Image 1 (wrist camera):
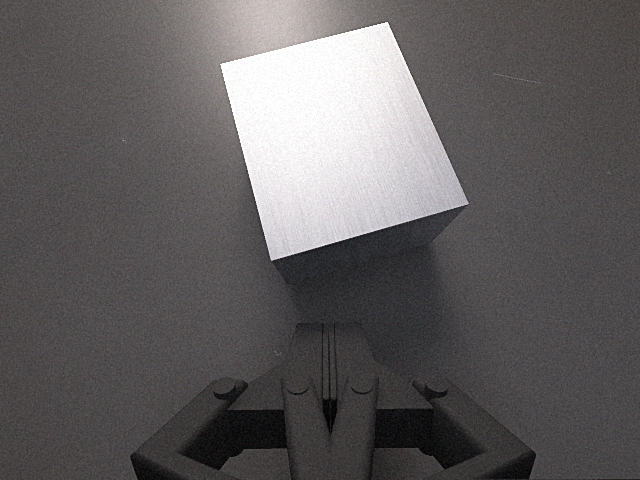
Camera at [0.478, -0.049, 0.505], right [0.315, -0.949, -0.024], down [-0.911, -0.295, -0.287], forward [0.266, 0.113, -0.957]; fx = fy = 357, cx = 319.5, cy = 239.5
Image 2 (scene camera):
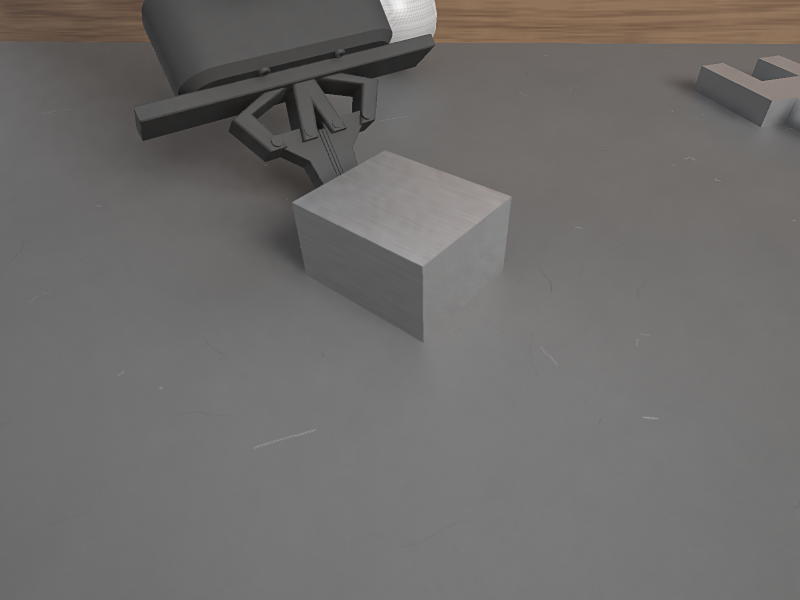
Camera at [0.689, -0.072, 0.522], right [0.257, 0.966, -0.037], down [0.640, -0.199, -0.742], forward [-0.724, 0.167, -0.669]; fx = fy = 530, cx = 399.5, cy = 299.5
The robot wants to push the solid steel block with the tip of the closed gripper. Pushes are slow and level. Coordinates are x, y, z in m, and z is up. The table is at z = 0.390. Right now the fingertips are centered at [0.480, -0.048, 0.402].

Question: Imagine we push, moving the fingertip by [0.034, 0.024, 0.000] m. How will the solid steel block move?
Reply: It slides, and turns clockwise by about 25° (seen from above).

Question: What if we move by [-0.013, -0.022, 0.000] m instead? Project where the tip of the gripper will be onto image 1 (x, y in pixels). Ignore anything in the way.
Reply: [392, 417]
